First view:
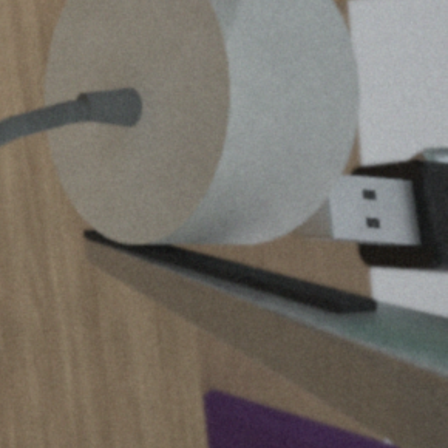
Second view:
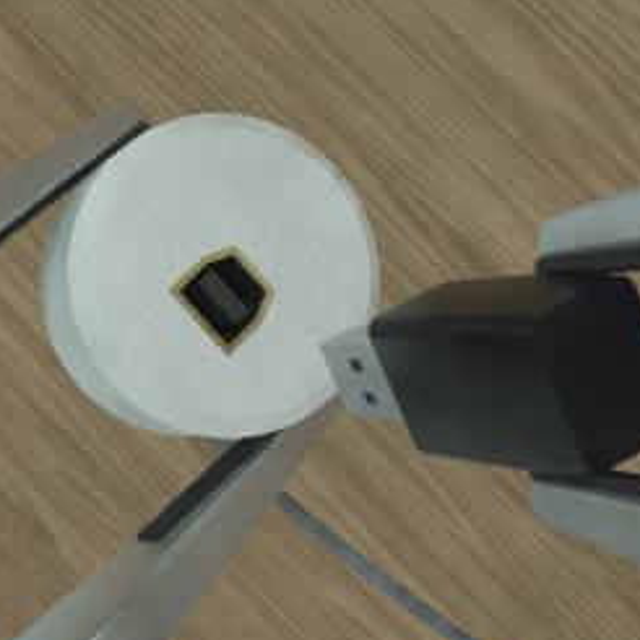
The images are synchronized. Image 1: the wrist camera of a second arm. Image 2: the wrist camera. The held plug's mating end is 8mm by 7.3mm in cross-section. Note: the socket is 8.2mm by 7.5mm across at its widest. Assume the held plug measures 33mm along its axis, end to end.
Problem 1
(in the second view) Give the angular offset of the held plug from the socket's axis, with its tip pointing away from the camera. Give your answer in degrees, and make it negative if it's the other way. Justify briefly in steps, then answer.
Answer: If it were straight, the held plug would be seen about 29° from end-on
It's seen about 32° from end-on
Its back end leans 32 - 29 = 3° away from the camera, so its tip points towards the camera
Answer: -3
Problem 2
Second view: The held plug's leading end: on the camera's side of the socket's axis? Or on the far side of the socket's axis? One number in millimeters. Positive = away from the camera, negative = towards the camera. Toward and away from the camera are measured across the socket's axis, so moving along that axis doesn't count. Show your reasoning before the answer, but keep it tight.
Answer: The second view: tip at [361, 364], socket at [226, 295]
The first view: tip at [302, 206], socket at [252, 108]
Let g be the gap along the axis, d the offset away from the second view's camera, and s the offset downward in the second view
s ≈ 9.6 mm
In the second view it looks 11.2 mm out along the axis: 0.39 g + 0.91 d - 0.09 s = 11.2
In the first view it looks 5.3 mm out along the axis: 0.76 g - 0.57 d + 0.31 s = 5.3
Solving: g = 9.8 mm, d = 9.0 mm
Answer: +9.0
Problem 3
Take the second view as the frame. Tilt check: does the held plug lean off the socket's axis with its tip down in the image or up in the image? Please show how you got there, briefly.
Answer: Tip at [361, 364]
30 mm back along its center line: [580, 373]
If it were straight, that would be at [563, 348]
The difference has a component of 27.6 px down in the image
At about 13.14 px/mm, that's 27.6 / 13.14 = 2.1 mm
Its back end leans asin(2.1 / 30) = 4° that way, so its tip points up in the image
Answer: up
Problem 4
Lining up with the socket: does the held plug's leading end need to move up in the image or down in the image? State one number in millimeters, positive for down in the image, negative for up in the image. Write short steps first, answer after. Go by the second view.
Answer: Tip at [361, 364], socket at [226, 295]
Gap along the axis ≈ 9.8 mm
Pushed straight in, it lands at [316, 368]
Its miss has a component of 86.1 px down in the image
Scale that way ≈ 8.98 px/mm
Offset = 86.1 / 8.98 = 9.6 mm
Answer: -9.6
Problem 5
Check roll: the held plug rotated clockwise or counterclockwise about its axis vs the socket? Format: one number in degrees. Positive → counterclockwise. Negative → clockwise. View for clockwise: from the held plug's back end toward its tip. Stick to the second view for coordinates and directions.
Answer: -18
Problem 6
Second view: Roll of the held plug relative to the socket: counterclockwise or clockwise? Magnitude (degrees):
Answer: 18 degrees clockwise
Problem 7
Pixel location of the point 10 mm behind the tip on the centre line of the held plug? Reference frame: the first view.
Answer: [374, 213]
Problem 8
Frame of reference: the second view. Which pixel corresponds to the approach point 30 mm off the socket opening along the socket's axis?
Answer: [366, 258]
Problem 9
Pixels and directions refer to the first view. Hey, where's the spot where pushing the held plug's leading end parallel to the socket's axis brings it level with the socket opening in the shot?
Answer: [231, 206]
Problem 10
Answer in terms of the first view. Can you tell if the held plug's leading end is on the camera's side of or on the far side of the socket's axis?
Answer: far side
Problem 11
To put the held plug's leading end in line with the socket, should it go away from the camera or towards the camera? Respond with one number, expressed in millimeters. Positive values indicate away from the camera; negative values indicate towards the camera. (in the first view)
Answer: -4.3
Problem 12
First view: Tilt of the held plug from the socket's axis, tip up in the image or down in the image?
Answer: up
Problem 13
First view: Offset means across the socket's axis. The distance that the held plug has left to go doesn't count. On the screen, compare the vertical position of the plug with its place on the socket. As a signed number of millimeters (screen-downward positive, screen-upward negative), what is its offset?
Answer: +12.4 mm
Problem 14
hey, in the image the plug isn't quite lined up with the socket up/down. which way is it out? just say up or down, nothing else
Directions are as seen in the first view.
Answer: down
